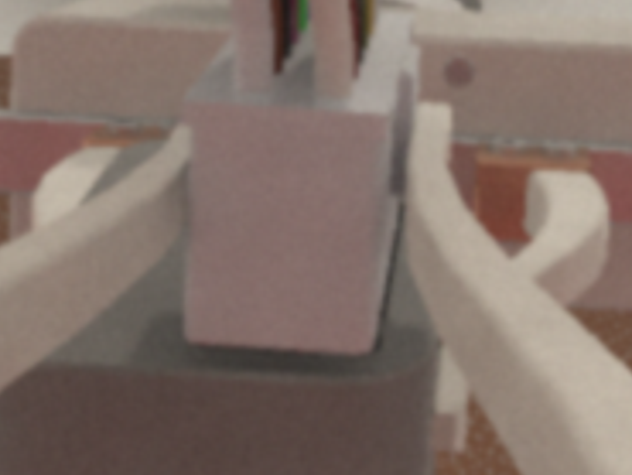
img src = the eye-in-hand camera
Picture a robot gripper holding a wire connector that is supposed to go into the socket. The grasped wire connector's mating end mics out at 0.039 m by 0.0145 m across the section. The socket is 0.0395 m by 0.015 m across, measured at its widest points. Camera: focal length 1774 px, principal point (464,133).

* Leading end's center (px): (303,268)
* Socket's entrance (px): (309,264)
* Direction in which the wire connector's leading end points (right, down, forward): [-0.07, 0.97, 0.25]
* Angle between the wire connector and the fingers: 92 deg

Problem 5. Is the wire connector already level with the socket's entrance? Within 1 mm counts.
Yes
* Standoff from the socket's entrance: 0.7 mm

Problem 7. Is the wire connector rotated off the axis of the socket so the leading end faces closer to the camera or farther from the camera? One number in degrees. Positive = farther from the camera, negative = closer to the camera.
-1

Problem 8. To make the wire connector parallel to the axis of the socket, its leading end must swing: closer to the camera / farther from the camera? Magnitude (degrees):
1 deg farther

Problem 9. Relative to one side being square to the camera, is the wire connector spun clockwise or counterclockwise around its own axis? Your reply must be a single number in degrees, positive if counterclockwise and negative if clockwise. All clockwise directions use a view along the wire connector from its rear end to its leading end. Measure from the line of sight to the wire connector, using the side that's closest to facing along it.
-5

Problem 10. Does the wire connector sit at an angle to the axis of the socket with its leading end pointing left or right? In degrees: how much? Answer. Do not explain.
1 deg left

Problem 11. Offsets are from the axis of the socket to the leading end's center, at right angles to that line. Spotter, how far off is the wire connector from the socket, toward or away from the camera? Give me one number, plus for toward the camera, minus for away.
+3.1 mm

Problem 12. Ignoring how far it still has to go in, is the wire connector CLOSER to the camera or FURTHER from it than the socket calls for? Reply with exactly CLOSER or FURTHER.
CLOSER
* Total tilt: 2 deg
